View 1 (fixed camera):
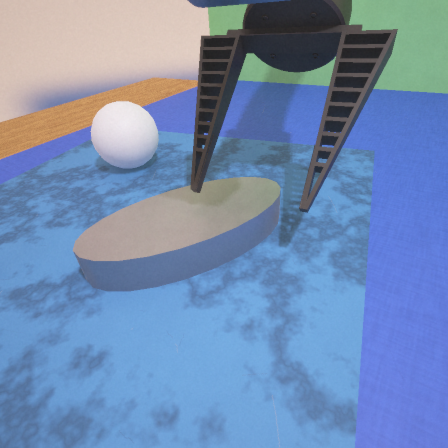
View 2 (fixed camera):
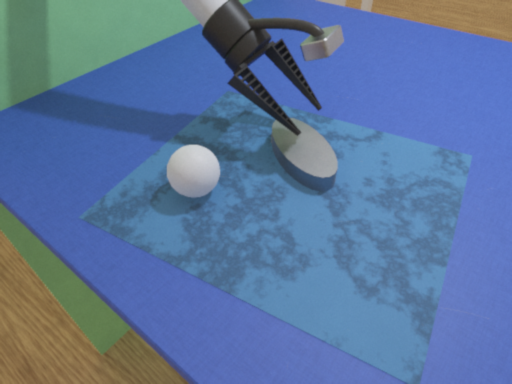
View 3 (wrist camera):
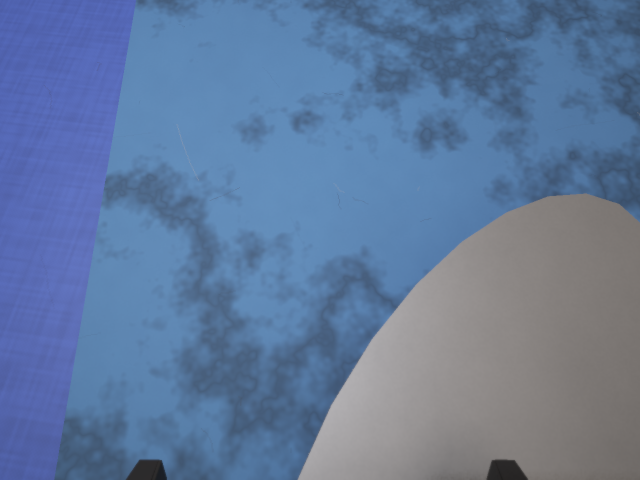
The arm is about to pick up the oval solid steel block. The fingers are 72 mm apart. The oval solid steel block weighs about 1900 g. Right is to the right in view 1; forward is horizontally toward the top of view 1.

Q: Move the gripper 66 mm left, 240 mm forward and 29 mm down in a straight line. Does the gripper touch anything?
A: No.
